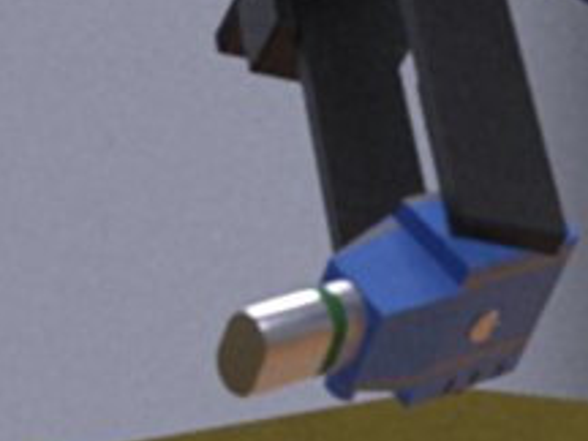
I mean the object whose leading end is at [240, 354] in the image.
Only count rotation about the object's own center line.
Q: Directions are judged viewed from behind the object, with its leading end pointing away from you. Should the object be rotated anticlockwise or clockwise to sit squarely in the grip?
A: Anticlockwise
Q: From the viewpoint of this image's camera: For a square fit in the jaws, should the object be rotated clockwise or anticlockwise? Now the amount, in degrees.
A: Clockwise, 8°
